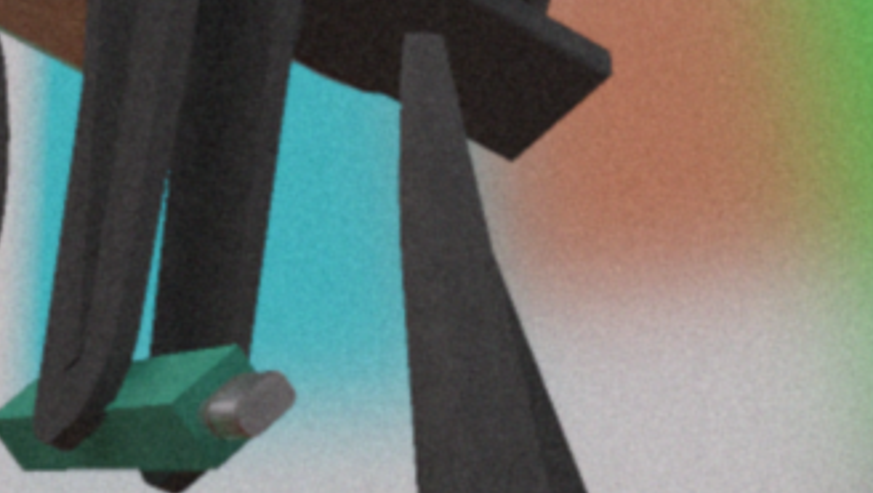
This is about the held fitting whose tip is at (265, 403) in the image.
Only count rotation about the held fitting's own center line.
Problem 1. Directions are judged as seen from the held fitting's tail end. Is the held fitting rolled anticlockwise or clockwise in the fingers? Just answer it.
Anticlockwise
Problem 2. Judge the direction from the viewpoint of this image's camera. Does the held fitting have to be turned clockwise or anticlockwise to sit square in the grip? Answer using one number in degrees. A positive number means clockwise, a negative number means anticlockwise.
-30.6
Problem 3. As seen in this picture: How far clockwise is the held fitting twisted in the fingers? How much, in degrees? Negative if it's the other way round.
30.6
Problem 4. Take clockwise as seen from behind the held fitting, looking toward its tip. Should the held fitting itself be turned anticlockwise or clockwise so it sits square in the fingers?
Clockwise
